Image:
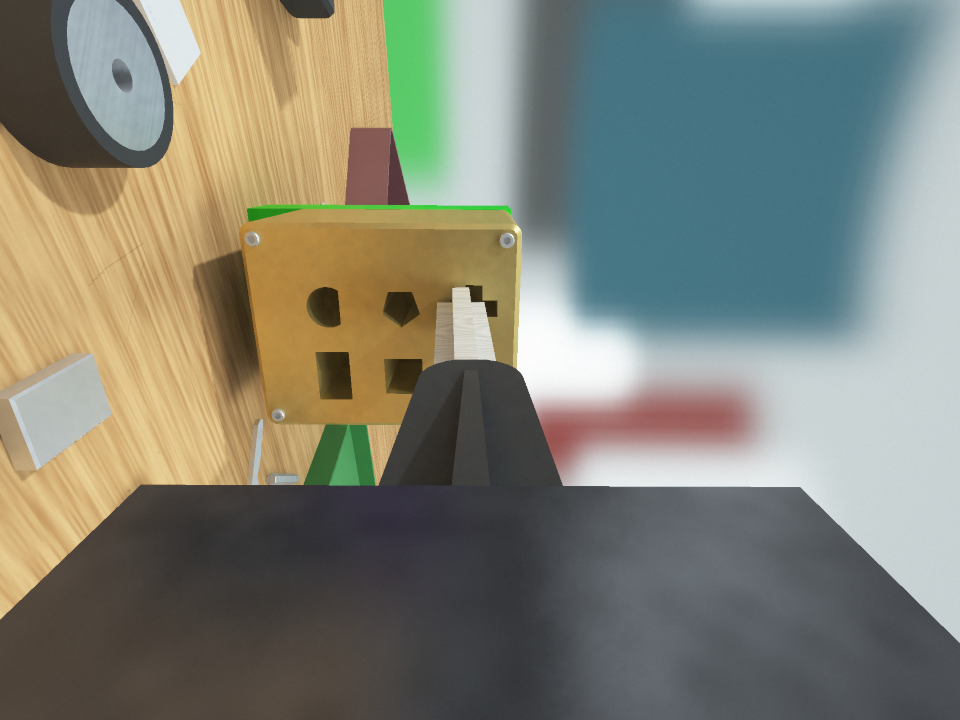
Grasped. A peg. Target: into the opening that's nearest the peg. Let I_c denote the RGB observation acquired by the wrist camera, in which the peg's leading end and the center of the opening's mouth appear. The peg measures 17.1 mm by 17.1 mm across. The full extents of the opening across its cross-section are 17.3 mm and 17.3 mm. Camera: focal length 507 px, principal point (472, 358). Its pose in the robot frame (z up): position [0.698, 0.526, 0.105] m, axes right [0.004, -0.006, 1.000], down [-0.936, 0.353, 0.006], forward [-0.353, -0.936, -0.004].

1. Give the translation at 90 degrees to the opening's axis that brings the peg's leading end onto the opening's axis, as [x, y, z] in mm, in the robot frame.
[0.1, 0.0, 4.8]
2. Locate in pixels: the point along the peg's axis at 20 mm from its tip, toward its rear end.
(462, 330)
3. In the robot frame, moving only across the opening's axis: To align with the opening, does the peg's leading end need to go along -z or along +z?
+z
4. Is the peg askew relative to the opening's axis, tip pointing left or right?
Left
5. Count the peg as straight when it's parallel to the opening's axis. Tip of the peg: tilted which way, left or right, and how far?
3° to the left
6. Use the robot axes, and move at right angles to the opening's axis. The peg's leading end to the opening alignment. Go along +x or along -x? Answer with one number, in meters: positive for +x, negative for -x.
0.0001
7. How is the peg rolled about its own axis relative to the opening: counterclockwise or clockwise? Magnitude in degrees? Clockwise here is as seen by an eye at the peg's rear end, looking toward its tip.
0°
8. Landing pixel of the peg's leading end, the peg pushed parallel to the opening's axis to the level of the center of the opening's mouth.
(460, 308)
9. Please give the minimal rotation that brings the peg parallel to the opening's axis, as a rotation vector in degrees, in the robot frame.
[-3, 0, -5]
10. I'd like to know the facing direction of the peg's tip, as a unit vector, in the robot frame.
[0.09, -0.99, -0.05]
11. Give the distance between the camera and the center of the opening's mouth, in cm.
18.7 cm
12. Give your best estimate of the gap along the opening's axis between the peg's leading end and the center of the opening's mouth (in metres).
0.0009
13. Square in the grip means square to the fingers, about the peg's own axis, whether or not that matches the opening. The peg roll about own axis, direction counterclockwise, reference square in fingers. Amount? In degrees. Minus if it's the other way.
0
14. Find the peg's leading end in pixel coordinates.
(460, 309)
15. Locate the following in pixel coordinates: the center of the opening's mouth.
(473, 308)
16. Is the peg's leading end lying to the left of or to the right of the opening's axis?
Left
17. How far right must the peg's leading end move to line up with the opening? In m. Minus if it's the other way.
0.0048
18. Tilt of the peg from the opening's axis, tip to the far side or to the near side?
Near side
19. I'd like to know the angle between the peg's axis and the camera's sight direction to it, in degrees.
20
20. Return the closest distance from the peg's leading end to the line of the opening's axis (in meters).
0.0048
